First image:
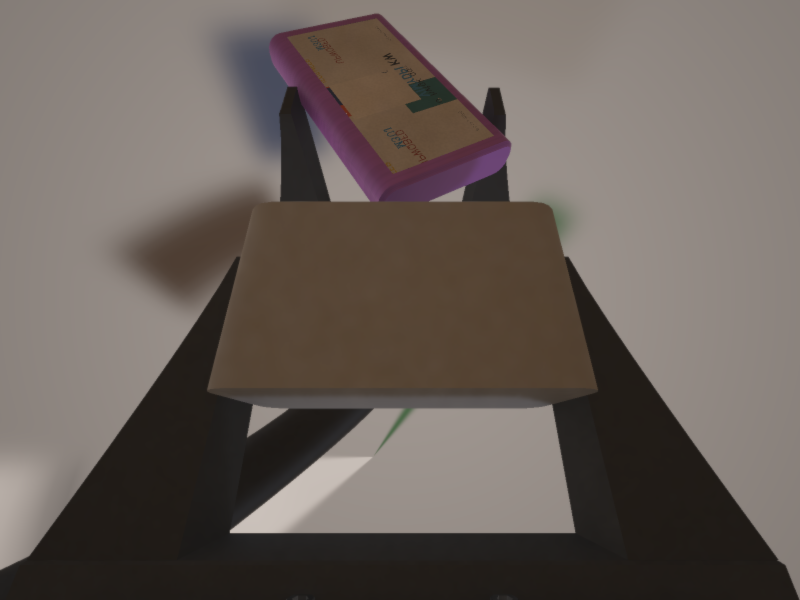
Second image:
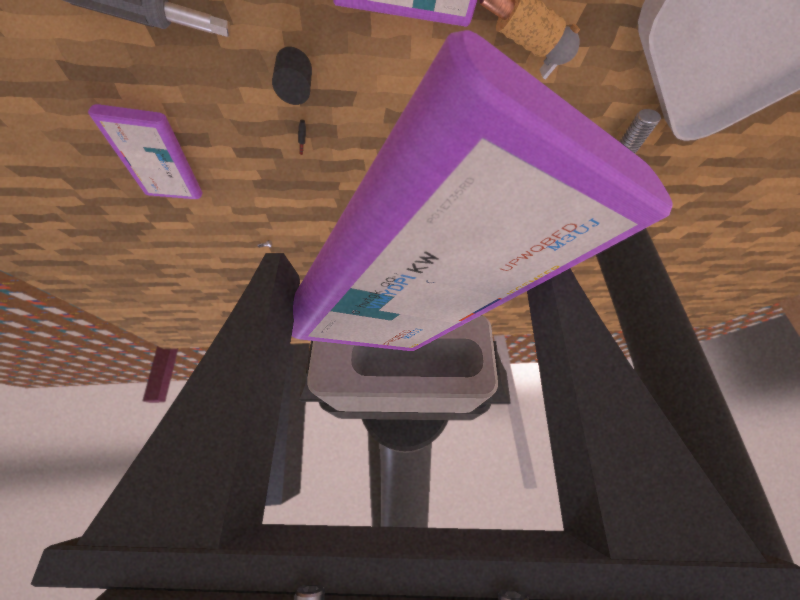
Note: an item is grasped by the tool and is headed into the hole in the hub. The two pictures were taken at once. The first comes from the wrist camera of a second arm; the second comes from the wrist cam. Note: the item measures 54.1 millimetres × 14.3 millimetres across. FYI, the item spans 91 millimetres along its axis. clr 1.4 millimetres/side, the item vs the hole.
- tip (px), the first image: [450, 181]
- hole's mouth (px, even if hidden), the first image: [382, 245]
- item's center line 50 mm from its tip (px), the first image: [377, 95]
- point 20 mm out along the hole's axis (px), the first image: [384, 196]
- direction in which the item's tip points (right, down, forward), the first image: [0.52, 0.79, -0.34]
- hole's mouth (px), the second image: [416, 356]
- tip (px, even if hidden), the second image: [358, 328]
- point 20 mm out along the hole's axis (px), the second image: [418, 341]
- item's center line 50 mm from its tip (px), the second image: [437, 262]
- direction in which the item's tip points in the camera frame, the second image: [-0.51, 0.41, 0.76]
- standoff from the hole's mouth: 23 mm
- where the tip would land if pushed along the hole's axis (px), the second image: [366, 347]
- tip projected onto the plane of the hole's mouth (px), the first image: [455, 238]
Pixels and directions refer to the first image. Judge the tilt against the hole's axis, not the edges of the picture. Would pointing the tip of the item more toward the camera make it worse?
No
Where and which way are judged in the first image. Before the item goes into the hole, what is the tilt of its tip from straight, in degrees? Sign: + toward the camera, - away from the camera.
-4°
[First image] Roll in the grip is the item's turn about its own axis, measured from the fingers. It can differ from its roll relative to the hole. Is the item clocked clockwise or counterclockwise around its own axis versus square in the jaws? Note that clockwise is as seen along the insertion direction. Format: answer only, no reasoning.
counterclockwise
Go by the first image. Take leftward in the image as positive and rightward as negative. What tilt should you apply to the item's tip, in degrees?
31°
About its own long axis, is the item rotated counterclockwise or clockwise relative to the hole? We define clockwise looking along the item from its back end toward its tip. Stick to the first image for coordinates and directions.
counterclockwise
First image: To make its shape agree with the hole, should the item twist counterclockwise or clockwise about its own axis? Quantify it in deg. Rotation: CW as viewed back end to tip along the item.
clockwise, 5 degrees
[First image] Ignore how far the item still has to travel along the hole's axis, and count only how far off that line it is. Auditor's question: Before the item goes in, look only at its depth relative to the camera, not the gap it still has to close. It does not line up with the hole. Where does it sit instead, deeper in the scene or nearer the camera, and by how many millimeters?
Nearer the camera, 2 mm
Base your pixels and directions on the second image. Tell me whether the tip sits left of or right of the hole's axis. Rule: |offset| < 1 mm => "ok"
left
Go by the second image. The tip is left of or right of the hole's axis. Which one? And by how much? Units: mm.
left, 21 mm
